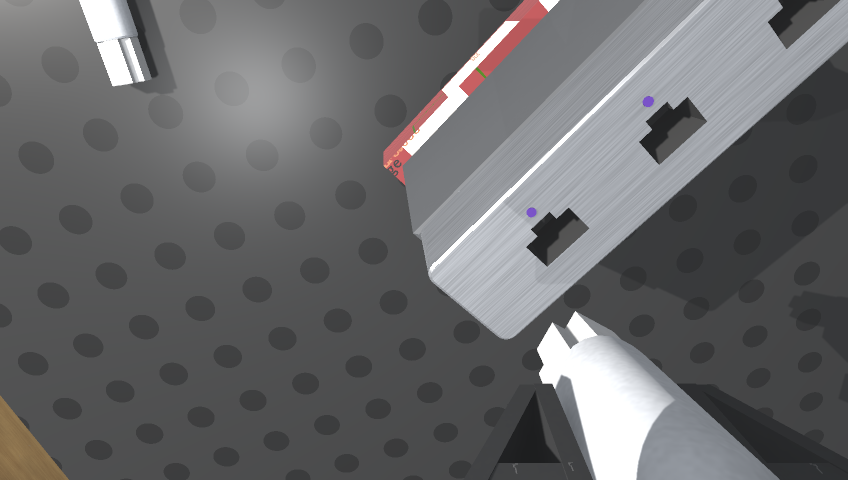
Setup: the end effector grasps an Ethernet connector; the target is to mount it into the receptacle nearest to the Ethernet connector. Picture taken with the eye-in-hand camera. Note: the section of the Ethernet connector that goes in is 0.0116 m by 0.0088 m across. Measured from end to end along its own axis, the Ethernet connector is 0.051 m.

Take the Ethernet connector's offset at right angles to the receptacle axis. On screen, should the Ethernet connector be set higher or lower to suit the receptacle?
higher

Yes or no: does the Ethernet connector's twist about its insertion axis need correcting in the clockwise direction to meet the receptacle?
Yes

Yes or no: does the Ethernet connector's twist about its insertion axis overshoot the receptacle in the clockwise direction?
No

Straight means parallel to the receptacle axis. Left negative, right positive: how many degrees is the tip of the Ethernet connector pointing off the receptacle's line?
9°

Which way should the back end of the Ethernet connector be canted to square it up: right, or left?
It should be canted right.

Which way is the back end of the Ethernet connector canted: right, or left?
It's canted left.

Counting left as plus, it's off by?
6.2 mm

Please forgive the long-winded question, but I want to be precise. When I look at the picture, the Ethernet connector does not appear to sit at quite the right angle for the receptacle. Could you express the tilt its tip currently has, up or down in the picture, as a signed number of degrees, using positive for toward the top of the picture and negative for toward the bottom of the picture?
-17°
